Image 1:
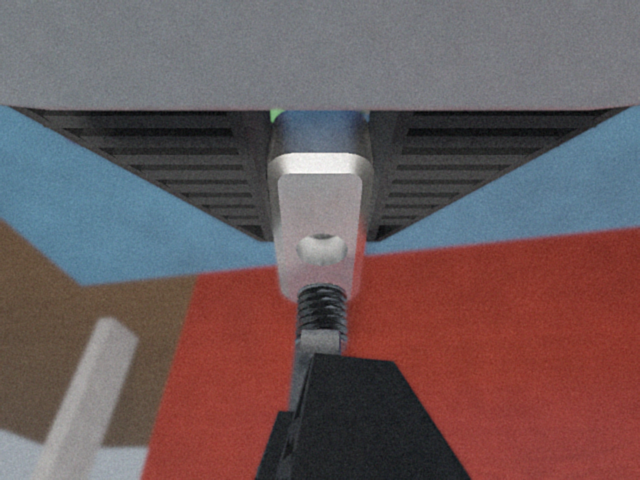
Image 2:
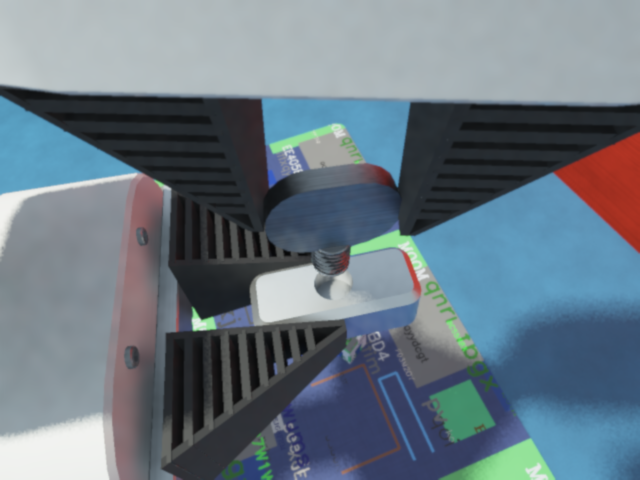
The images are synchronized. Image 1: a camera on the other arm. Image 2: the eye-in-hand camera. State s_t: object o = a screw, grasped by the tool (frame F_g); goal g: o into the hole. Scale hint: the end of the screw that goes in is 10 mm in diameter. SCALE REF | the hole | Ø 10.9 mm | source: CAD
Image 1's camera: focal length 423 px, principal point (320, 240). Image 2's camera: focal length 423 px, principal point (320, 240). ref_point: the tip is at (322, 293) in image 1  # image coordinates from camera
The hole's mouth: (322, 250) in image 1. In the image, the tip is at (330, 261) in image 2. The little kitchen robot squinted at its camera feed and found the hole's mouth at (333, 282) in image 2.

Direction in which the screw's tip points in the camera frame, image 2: [0.00, 0.58, 0.81]
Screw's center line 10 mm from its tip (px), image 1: (321, 343)
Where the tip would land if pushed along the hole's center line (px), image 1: (322, 250)
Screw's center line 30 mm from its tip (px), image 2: (333, 180)
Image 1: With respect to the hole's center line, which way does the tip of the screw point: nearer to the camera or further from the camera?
Nearer
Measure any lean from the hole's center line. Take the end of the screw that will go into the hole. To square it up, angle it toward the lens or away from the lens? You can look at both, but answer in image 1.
Away from the lens
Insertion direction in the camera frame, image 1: [0.00, -0.77, 0.64]
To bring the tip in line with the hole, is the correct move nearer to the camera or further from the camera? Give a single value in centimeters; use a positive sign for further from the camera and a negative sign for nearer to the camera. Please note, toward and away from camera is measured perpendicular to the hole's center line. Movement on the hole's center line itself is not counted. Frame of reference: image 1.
0.00
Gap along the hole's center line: 1.07 cm
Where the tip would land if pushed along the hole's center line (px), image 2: (333, 282)
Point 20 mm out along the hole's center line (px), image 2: (327, 240)
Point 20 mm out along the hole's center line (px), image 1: (322, 337)
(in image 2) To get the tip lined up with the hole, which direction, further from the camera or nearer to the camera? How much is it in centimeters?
0.00 cm
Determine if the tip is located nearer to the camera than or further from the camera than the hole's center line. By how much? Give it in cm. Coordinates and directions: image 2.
0.00 cm
